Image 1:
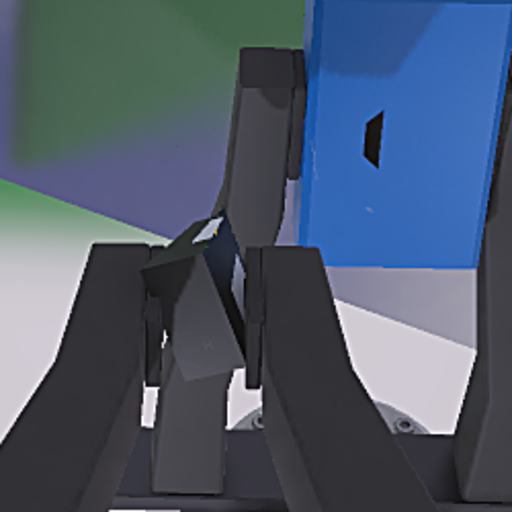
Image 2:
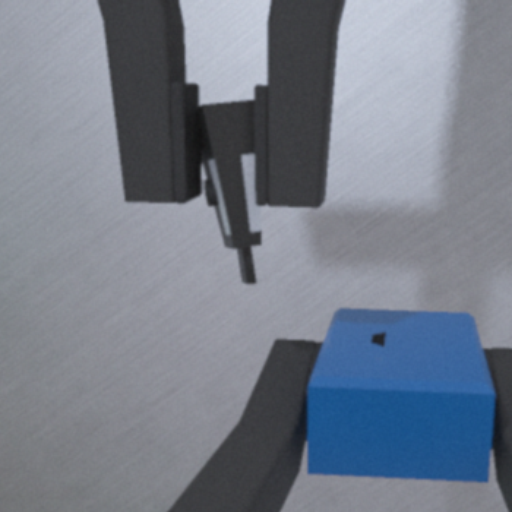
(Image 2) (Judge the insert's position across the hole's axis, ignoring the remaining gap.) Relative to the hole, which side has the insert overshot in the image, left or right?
Left

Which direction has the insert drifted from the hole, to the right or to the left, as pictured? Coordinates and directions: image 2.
It has drifted to the left.

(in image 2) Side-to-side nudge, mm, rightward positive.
24.3 mm

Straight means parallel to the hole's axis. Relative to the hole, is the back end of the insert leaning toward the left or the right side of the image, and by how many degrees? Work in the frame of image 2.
Toward the left side, 8.3 degrees

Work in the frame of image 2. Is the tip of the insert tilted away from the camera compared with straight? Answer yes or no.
no

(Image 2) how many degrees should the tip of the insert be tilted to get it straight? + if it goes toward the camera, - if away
-6.1°

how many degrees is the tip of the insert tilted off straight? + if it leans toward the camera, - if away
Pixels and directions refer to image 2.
+6.1°

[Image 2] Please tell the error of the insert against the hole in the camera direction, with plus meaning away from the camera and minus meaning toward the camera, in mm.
-7.5 mm
